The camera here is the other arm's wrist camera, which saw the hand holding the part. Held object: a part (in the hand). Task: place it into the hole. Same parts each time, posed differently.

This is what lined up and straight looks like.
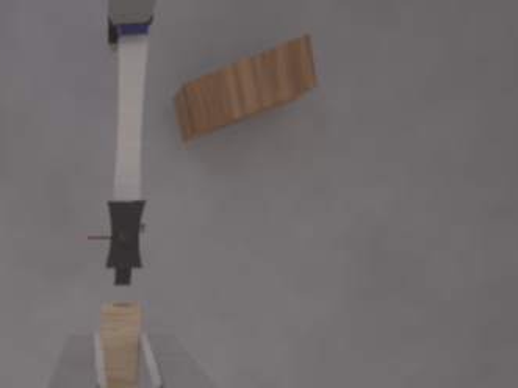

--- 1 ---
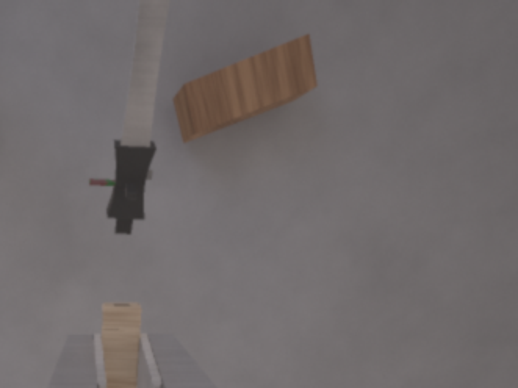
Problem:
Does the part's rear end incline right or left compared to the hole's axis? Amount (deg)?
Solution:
5° right
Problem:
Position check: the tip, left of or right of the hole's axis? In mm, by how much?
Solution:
0.5 mm left
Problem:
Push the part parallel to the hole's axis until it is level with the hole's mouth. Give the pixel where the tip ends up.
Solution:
(119, 304)

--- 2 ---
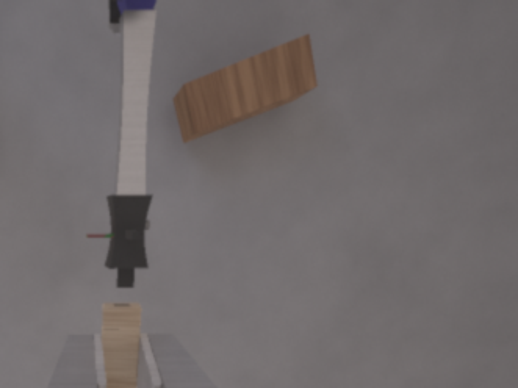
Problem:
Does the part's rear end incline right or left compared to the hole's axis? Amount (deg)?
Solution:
0°
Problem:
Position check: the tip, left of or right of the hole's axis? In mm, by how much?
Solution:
0.6 mm right
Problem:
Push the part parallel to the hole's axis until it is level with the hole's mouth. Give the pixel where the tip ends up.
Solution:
(123, 312)

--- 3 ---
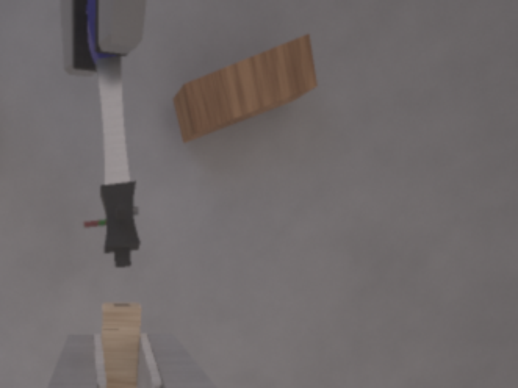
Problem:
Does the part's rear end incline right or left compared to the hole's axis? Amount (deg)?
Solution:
6° left
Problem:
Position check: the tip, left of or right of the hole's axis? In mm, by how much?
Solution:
0.0 mm
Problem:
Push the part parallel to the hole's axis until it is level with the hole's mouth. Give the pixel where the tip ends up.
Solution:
(121, 304)

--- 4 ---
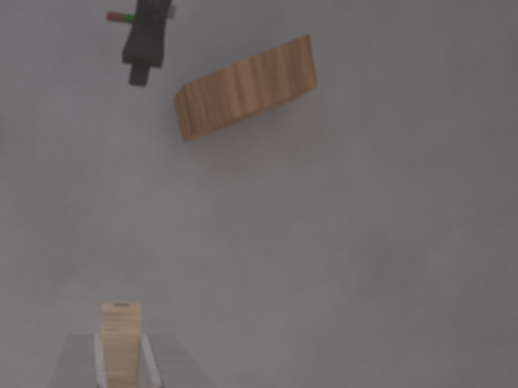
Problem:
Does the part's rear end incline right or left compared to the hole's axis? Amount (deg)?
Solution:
10° right
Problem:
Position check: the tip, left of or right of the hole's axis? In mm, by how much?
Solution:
1.3 mm right
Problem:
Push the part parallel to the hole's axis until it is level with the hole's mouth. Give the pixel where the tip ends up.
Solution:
(126, 304)

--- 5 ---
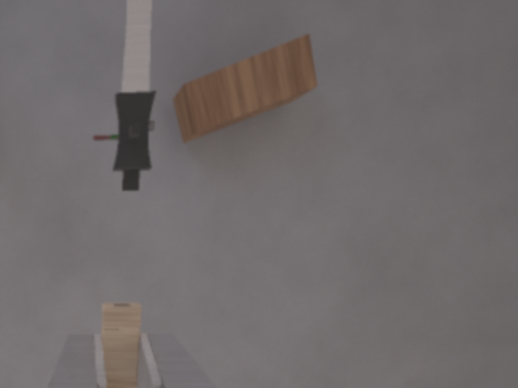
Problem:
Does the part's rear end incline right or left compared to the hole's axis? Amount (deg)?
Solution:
0°
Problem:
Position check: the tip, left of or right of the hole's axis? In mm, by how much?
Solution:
0.9 mm right
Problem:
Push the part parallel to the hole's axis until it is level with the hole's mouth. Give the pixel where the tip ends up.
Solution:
(125, 302)
